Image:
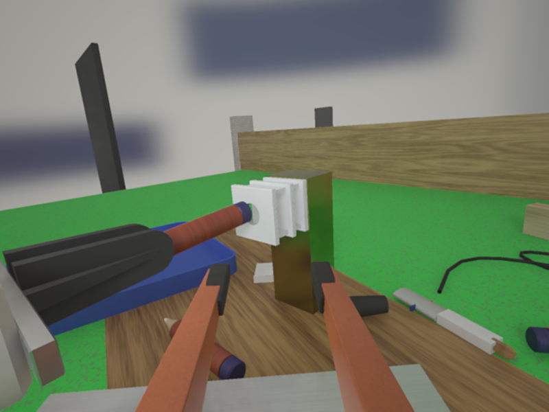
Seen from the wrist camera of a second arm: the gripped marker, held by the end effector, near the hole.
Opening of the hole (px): [251, 214]
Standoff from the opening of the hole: 0.31 cm
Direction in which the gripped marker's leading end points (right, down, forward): [0.71, -0.31, 0.63]

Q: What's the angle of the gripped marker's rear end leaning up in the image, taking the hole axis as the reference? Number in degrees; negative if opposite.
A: -4

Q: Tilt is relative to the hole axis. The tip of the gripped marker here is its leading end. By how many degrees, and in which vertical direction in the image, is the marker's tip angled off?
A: 4° up

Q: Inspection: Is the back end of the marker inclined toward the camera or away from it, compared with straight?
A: The back end is inclined 6° away from the camera.
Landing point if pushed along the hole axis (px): [249, 210]
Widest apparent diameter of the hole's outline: 23 px
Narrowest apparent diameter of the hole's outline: 15 px
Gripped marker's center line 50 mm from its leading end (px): [178, 239]
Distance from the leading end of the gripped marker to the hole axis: 0.32 cm
